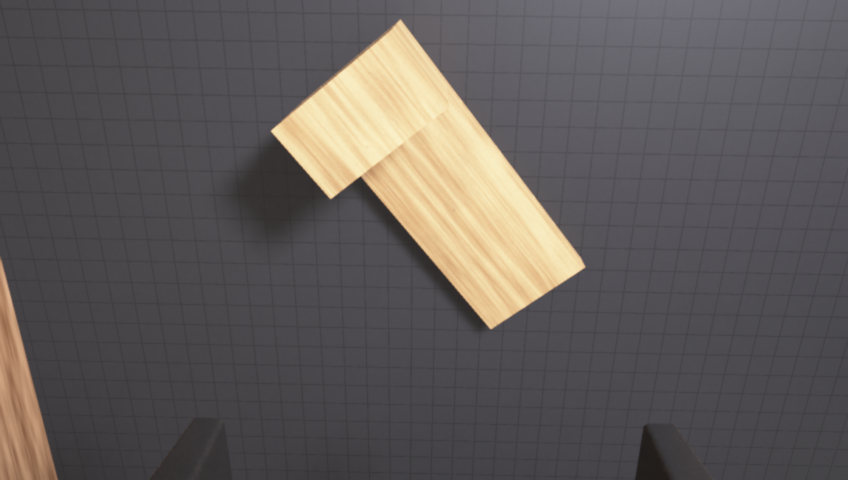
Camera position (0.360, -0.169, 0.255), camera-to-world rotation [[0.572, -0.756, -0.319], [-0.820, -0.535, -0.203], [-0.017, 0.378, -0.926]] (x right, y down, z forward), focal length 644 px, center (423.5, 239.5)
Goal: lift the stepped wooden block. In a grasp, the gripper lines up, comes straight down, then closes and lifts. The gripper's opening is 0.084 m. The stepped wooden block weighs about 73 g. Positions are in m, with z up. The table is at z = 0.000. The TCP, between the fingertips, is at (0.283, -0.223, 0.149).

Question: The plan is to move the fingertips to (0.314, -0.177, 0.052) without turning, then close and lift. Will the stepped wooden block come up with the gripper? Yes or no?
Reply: Yes

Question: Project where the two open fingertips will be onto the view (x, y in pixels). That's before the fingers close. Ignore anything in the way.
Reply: (239, 120) and (503, 122)
